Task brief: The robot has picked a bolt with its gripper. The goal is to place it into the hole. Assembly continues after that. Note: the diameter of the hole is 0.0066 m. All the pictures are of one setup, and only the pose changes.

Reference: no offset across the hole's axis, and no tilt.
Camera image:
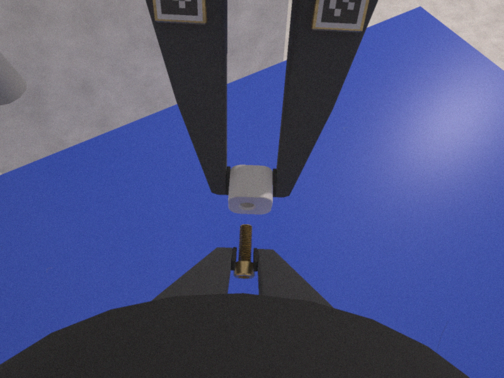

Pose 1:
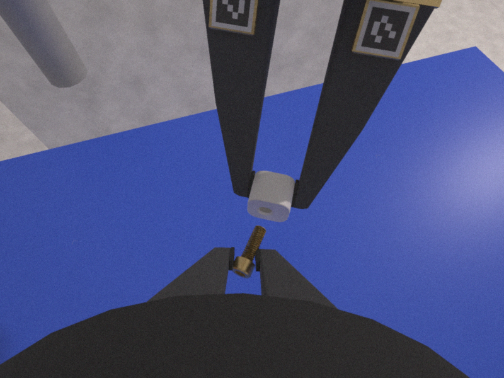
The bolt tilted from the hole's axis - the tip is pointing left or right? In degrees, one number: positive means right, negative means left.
11

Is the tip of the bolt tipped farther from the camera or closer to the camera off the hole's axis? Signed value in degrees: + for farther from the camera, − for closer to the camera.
2

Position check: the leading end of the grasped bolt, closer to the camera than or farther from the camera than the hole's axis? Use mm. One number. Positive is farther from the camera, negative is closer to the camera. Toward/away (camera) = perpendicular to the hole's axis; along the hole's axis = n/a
-4.1

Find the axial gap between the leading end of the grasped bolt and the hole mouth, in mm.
11.4

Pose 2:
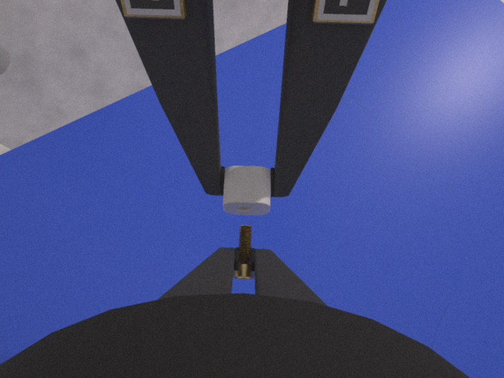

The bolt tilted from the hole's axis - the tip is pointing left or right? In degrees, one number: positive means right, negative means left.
0

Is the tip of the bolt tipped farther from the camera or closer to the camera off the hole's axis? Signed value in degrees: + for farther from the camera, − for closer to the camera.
0

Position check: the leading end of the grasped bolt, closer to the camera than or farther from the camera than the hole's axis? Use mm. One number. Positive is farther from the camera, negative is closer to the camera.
4.5

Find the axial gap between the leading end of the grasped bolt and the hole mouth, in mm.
6.6

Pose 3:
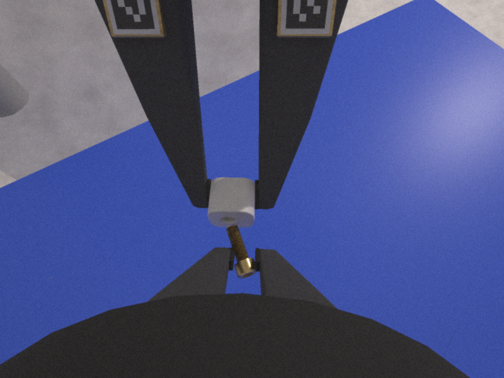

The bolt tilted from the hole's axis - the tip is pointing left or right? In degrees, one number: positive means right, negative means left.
-21

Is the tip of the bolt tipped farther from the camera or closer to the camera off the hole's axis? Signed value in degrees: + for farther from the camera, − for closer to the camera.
3

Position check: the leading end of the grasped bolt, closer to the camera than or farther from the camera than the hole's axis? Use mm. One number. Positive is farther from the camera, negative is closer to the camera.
1.6

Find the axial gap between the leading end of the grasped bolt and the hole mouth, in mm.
2.7

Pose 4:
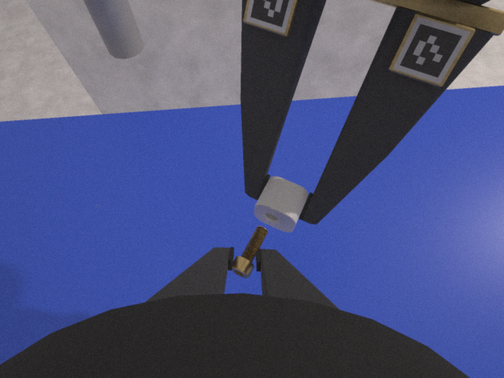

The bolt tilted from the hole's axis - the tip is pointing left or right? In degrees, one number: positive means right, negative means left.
2

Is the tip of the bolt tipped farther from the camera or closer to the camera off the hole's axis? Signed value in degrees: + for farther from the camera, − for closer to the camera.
2

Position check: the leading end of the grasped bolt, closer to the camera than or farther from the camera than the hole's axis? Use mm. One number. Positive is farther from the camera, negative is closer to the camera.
-1.9

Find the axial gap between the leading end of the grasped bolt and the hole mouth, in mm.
7.7

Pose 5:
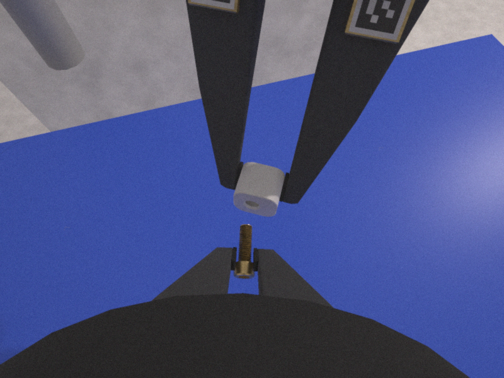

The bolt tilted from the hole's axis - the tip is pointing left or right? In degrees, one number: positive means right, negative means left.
-13

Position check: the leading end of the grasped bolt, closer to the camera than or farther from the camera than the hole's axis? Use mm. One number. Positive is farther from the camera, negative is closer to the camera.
3.0

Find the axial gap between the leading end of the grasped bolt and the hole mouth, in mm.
9.7

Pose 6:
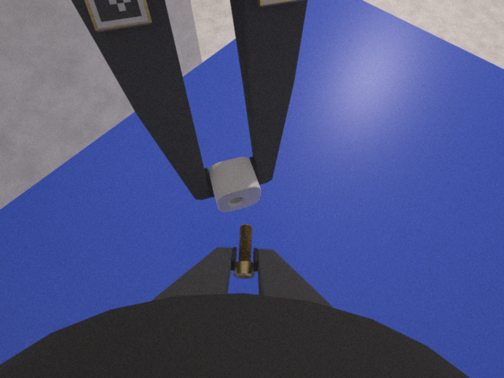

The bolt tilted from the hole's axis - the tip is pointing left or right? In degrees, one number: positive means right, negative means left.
19

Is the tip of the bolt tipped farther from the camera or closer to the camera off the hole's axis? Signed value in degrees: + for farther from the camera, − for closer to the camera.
2

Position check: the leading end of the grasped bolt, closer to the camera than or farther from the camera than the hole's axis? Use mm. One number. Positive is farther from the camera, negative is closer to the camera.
4.1

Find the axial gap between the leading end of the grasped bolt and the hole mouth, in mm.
11.6

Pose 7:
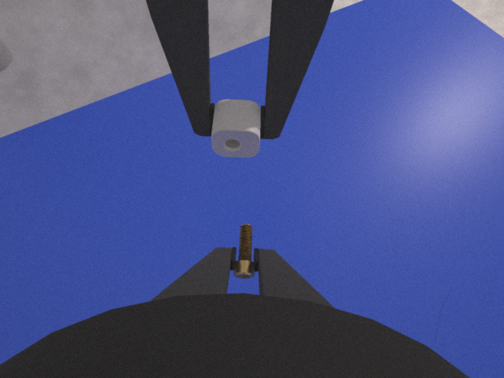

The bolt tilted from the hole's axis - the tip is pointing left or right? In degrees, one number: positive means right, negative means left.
1

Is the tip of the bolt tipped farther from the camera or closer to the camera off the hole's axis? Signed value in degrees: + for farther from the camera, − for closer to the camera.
2

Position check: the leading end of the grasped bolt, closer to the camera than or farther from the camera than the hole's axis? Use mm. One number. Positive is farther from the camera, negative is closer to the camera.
23.9

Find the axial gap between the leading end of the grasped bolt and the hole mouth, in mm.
28.3
